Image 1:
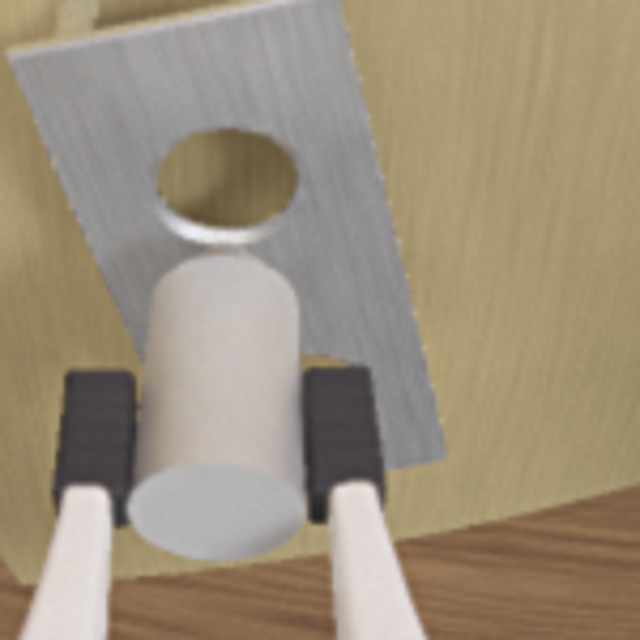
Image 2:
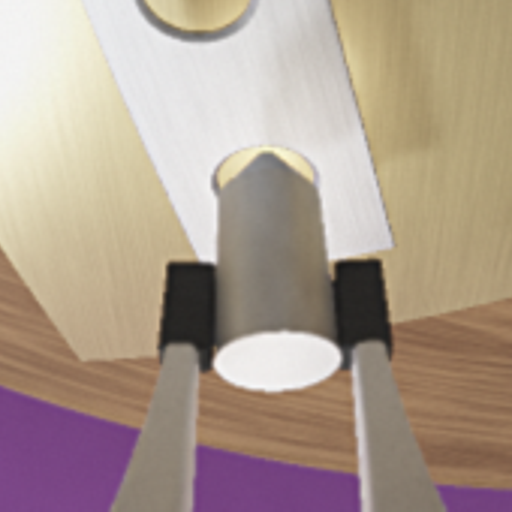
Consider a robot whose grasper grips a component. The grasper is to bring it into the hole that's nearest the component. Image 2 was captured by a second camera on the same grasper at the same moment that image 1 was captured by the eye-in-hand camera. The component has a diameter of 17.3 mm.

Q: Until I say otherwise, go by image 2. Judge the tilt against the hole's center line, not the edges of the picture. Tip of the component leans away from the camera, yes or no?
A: No
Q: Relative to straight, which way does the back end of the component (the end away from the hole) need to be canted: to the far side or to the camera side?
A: Camera side
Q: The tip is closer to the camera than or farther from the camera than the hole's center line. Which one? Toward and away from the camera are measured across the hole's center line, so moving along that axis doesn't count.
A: Closer
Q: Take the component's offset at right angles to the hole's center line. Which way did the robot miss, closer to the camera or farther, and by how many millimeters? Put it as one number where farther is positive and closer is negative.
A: -9.1 mm
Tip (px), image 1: [226, 253]
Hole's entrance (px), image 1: [227, 187]
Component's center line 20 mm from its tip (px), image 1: [222, 366]
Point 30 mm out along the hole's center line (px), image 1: [232, 374]
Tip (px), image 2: [266, 157]
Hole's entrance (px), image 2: [265, 184]
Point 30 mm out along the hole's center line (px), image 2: [265, 314]
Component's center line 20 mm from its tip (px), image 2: [271, 248]
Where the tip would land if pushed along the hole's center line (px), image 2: [266, 148]
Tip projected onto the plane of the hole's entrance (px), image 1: [225, 239]
